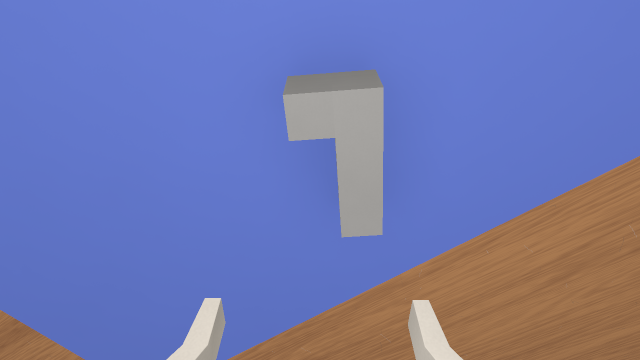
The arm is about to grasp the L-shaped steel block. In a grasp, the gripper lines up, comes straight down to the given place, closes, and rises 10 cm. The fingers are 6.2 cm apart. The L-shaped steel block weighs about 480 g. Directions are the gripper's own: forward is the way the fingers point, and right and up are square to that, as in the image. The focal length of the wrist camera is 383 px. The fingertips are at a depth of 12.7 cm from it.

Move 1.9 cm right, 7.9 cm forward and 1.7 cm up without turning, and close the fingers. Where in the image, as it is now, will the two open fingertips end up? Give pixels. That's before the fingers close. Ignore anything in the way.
[294, 156] and [421, 157]

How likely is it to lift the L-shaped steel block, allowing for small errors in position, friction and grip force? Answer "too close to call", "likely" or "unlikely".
likely

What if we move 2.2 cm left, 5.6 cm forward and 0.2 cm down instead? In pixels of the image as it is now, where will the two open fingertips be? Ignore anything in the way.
[202, 215] and [337, 216]

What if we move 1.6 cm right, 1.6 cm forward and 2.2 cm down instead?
[279, 316] and [435, 317]

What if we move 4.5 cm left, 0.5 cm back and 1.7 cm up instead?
[63, 283] and [271, 285]

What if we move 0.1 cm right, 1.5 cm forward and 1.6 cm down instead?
[240, 307] and [399, 308]

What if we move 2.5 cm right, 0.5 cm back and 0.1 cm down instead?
[298, 328] and [491, 329]

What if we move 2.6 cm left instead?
[146, 310] and [333, 311]

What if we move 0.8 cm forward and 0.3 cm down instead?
[229, 299] and [404, 300]
